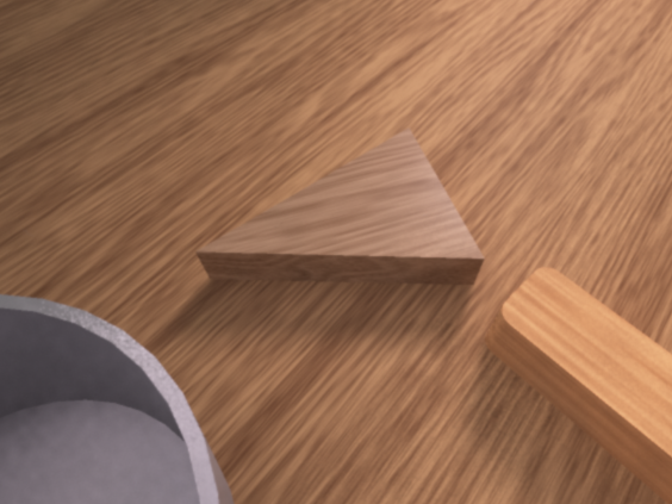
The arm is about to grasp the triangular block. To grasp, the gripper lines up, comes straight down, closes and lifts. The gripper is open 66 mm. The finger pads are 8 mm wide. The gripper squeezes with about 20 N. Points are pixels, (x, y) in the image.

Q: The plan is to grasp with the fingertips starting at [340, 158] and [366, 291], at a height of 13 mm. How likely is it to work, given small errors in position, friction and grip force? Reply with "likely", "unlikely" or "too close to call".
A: likely
